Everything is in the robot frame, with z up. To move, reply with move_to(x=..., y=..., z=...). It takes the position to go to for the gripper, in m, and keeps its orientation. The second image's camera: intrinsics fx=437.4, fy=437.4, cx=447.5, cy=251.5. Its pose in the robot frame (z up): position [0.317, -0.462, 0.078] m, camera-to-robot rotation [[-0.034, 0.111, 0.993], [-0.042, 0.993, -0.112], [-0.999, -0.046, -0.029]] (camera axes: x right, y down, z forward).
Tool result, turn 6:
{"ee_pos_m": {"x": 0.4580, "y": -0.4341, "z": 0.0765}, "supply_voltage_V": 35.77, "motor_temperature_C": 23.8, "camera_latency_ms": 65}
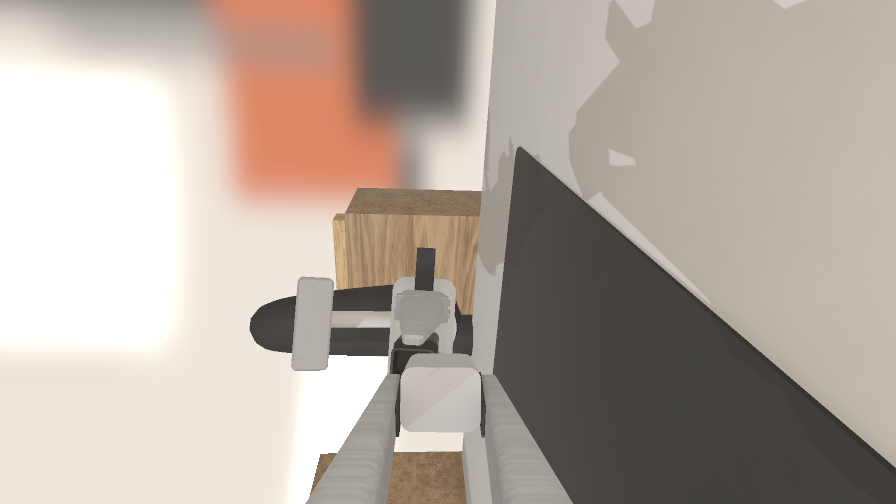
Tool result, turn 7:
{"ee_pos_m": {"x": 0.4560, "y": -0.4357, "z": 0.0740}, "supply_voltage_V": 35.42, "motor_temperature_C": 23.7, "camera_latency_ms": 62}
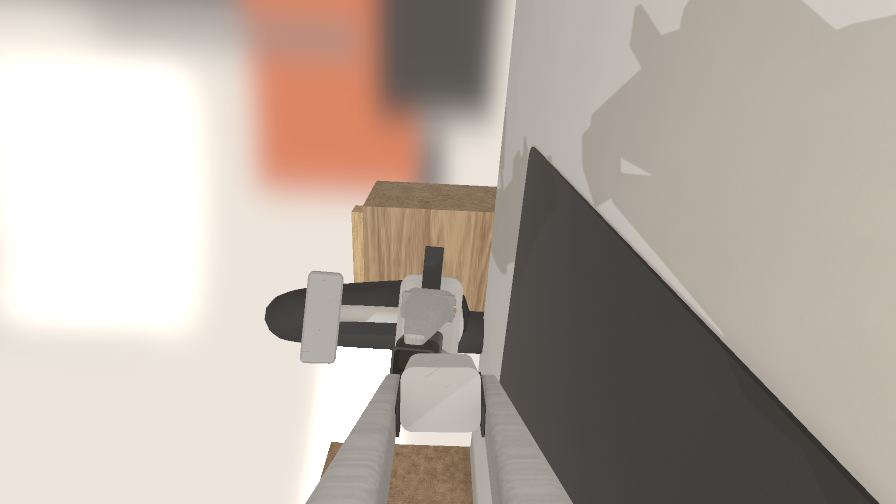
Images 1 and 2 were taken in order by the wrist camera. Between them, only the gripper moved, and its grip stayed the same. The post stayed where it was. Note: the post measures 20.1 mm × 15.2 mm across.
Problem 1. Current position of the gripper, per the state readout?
{"x": 0.4560, "y": -0.4357, "z": 0.0740}
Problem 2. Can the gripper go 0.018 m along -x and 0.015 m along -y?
move_to(x=0.4380, y=-0.4507, z=0.0740)
